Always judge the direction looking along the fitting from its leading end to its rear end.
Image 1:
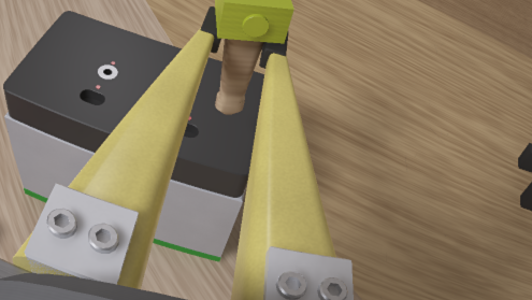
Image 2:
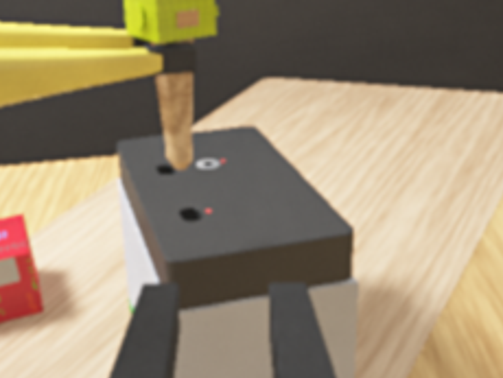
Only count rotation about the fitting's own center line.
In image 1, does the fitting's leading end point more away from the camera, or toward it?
away
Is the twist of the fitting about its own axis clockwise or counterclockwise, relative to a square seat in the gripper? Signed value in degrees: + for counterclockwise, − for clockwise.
-14
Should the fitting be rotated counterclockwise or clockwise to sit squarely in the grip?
counterclockwise
